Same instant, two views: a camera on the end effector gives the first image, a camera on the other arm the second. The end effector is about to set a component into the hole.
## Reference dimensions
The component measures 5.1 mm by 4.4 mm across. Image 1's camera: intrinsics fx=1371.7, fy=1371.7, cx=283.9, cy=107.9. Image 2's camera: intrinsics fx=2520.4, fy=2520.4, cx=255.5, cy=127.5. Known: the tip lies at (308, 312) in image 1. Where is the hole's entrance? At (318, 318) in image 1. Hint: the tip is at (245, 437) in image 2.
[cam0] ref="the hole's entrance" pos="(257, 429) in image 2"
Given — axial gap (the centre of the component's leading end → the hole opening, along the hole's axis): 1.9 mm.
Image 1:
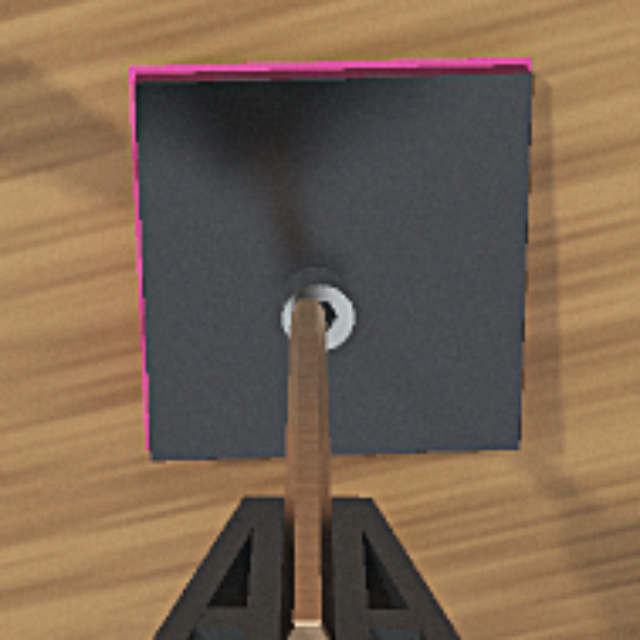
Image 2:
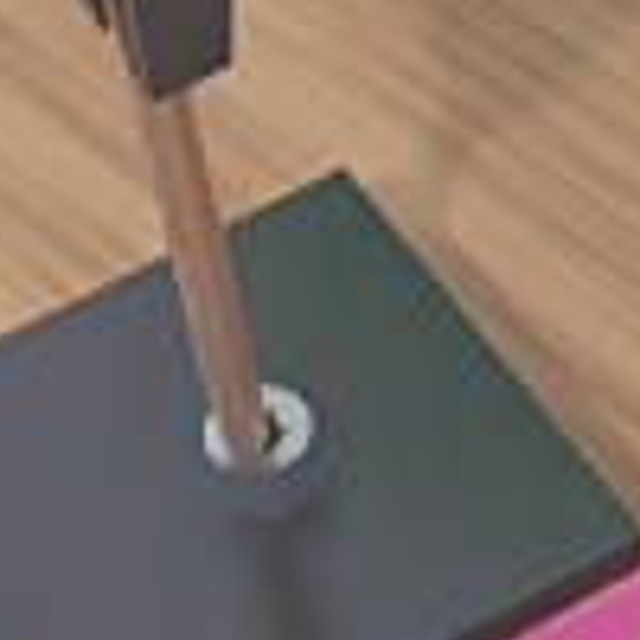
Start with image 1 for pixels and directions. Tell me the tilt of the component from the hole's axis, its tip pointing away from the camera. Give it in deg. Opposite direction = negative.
1

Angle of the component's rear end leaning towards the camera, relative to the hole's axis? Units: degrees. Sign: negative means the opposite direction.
1

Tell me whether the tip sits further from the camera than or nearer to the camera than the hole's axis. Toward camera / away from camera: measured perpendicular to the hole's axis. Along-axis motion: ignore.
nearer

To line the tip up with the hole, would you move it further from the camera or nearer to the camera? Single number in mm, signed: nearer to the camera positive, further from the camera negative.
-2.0

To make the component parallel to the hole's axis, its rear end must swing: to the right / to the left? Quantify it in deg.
3° right

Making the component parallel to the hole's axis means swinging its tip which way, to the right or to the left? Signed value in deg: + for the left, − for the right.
3
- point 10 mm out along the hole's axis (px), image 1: (322, 347)
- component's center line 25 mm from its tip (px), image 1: (308, 389)
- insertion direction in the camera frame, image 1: [-0.04, -0.26, 0.96]
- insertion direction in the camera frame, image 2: [0.15, 0.70, 0.70]
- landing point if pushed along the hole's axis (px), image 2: (248, 449)
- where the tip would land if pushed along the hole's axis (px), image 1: (307, 307)

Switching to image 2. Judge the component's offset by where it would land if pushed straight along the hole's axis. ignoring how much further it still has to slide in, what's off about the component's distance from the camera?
it's too close

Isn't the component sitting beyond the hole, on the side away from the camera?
No

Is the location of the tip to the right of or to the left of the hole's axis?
left
